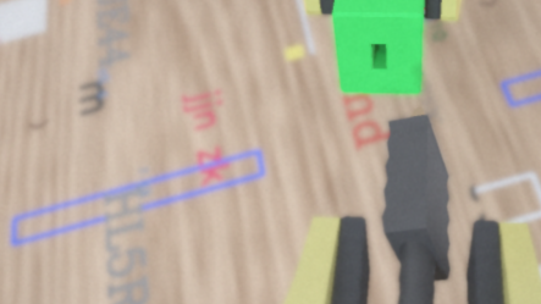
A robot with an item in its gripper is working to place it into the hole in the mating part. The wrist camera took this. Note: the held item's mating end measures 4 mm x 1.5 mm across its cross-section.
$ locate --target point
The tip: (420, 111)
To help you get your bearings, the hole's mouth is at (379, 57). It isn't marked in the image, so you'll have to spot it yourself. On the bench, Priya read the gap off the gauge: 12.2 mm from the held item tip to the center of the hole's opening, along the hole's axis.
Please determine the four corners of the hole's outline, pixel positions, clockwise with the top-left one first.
(371, 44), (385, 45), (386, 70), (372, 69)
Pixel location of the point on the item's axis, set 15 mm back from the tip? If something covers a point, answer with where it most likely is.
(418, 215)
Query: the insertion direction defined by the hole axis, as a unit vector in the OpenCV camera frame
[0.04, -0.78, 0.63]
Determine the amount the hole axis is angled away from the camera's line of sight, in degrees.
41
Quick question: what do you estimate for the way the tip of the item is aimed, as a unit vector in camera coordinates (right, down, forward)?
[0.04, -0.78, 0.62]
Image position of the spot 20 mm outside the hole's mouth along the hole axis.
(368, 172)
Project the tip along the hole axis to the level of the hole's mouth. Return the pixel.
(422, 45)
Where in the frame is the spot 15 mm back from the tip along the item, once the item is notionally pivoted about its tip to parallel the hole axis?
(418, 214)
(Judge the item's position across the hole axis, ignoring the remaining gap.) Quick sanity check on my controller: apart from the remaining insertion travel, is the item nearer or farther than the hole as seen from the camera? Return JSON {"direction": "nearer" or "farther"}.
{"direction": "nearer"}
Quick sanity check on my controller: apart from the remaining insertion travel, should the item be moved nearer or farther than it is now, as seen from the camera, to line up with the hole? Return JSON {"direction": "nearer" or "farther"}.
{"direction": "farther"}
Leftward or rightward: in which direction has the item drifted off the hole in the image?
Rightward
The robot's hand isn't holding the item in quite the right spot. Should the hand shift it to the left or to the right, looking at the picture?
It should shift it to the left.
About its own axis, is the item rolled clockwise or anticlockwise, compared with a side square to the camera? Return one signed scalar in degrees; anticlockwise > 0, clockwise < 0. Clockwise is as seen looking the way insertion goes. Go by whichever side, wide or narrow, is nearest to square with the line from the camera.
15
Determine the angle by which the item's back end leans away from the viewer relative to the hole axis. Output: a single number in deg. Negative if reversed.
1
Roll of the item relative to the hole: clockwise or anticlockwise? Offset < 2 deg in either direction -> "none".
Anticlockwise
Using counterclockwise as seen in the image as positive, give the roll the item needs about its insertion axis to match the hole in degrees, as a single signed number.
-15
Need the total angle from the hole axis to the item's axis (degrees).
1
